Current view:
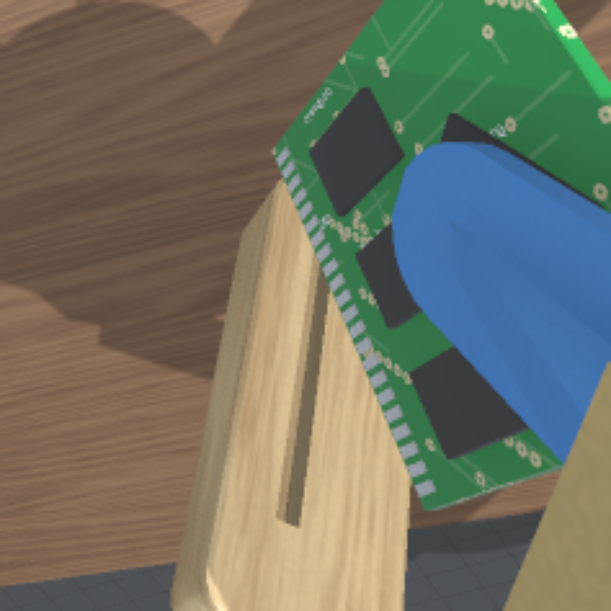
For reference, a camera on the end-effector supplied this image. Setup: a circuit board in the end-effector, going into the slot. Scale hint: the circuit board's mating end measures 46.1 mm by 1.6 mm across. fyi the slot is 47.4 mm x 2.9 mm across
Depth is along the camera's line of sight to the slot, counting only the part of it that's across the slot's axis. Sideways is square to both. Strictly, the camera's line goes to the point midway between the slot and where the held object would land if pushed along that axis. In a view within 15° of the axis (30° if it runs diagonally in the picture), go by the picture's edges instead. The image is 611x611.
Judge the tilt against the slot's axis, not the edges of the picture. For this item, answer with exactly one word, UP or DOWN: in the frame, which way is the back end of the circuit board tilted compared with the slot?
DOWN
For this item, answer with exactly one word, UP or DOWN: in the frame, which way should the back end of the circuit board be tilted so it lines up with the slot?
UP
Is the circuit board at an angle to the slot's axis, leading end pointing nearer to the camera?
no
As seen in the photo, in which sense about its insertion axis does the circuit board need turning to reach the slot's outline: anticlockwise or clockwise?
clockwise
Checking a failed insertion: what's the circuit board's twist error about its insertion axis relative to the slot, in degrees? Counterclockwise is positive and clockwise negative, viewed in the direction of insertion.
29.7°
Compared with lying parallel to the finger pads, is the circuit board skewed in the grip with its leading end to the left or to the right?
right
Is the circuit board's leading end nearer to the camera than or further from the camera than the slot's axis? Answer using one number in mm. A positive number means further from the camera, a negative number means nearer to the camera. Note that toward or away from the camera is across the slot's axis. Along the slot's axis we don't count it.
-3
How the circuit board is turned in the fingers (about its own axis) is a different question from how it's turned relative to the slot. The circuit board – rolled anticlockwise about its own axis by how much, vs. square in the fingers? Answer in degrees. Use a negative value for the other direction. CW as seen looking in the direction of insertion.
4.9
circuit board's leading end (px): [345, 311]
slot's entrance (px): [309, 360]
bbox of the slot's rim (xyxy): [275, 222, 337, 528]
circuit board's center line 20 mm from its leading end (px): [426, 246]
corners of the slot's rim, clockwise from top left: [317, 222], [337, 229], [299, 528], [275, 518]
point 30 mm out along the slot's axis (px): [413, 259]
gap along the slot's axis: 19 mm
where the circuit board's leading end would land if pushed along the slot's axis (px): [287, 368]
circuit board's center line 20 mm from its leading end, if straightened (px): [425, 231]
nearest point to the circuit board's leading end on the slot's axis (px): [369, 301]
